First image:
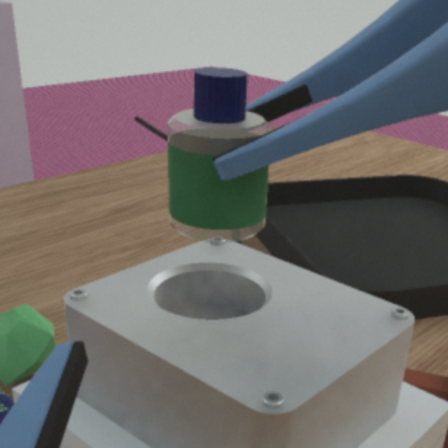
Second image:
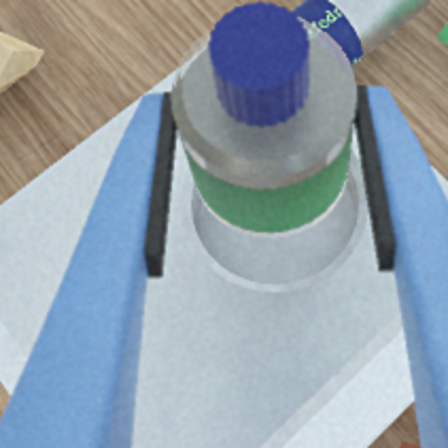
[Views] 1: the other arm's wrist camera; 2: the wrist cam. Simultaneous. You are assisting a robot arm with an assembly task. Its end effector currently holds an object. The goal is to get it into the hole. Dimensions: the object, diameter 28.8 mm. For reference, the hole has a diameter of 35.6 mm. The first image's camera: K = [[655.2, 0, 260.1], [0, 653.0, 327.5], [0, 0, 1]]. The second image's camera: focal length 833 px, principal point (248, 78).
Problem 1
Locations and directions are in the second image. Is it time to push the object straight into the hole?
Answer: Yes. It's lined up and straight, so guide it straight in.
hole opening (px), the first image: (210, 288)
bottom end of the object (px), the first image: (217, 226)
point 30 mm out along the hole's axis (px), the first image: (211, 198)
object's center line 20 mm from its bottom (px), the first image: (218, 161)
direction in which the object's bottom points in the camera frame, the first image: [-0.05, 0.86, 0.51]
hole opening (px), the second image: (274, 197)
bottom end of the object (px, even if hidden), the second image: (270, 166)
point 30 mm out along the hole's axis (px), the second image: (268, 137)
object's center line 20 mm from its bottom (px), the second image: (266, 119)
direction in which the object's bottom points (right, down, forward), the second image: [0.06, 0.48, 0.88]
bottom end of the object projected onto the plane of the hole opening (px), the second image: (274, 205)
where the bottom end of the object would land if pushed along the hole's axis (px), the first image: (215, 288)
